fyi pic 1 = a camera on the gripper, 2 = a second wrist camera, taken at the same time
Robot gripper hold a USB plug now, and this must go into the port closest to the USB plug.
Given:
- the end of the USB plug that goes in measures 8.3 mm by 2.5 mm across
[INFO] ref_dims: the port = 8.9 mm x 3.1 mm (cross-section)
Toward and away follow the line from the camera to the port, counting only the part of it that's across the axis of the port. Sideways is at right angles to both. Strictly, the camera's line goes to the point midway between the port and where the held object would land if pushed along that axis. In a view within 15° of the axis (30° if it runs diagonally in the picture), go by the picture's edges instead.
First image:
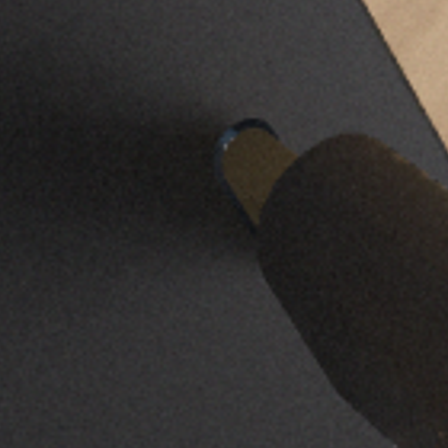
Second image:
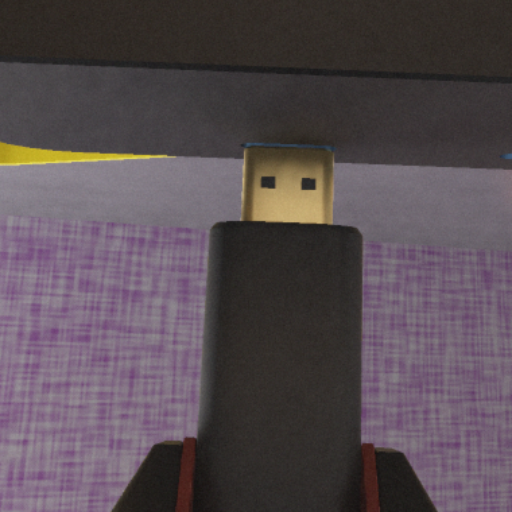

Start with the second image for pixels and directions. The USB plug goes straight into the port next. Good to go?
Yes. It's lined up and straight, so guide it straight in.

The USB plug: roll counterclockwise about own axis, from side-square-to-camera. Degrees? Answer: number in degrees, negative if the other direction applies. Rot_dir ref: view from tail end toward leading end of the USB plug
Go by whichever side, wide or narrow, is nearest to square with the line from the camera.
-2
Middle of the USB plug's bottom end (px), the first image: (272, 199)
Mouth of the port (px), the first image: (272, 198)
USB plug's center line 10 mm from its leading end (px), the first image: (396, 298)
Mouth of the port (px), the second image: (288, 147)
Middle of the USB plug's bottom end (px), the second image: (289, 148)
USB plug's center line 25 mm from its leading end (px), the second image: (278, 446)
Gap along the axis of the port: 0.2 mm
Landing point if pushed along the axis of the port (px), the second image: (289, 147)
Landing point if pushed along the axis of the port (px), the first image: (270, 198)
